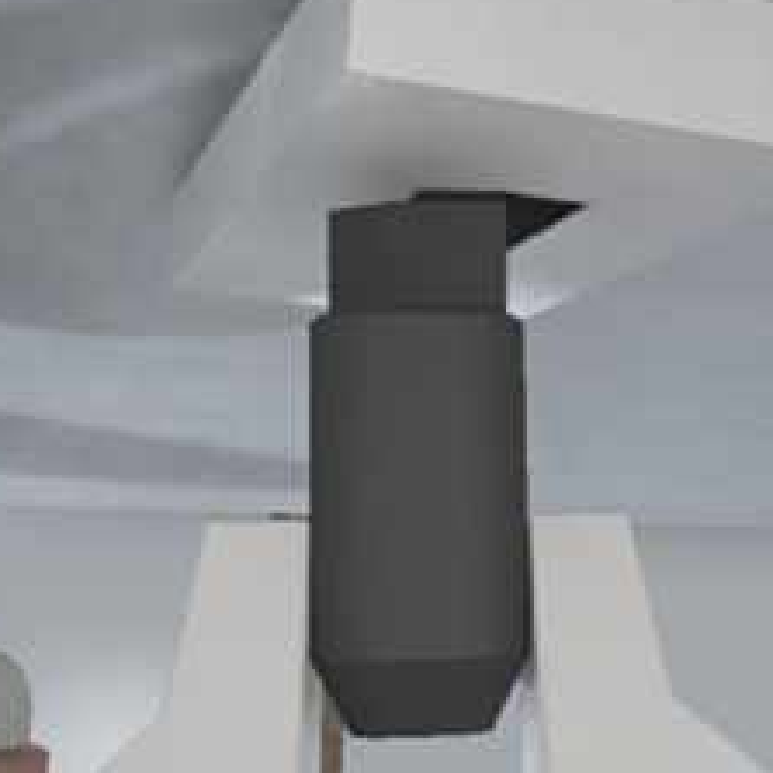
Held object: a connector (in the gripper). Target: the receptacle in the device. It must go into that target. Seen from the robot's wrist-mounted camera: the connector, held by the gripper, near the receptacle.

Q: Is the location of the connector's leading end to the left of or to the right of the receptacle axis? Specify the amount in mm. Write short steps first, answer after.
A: Tip at (416, 231), receptacle at (469, 220)
Gap along the axis ≈ 3.6 mm
Pushed straight in, it lands at (418, 189)
Its miss has a component of 52.5 px to the left
Scale that way ≈ 11.7 px/mm
Offset = 52.5 / 11.7 = 4.5 mm
Answer: 4.5 mm left
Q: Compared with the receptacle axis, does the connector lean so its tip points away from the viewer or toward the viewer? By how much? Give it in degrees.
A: 1° toward
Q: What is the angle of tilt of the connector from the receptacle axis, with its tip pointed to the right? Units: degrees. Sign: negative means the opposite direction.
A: -4
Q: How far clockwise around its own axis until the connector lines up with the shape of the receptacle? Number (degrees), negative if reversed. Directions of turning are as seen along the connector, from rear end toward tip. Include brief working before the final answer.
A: Across its tip, its midline runs from (332, 231) to (498, 231)
Matched to the receptacle, that would run from (334, 226) to (494, 236)
So it's rolled about 16° anticlockwise
Answer: 16
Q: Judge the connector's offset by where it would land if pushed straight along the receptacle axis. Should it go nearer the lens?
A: No
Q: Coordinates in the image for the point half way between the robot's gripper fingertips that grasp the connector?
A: (420, 586)
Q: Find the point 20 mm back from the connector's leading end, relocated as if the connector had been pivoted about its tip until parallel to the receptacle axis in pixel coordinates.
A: (400, 473)
